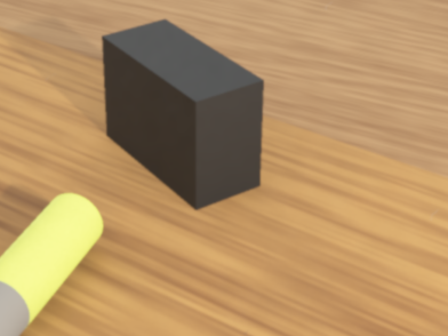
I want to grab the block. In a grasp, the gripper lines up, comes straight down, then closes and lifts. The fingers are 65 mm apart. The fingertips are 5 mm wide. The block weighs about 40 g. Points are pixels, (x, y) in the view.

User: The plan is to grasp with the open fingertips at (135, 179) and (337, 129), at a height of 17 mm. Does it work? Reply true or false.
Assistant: false
